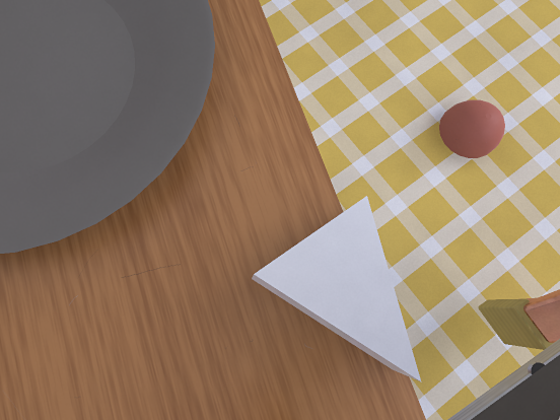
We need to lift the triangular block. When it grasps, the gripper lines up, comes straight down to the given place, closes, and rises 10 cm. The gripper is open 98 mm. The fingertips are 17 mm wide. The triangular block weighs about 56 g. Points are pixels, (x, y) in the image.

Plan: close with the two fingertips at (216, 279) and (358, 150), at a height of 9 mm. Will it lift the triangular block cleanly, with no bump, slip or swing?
No.
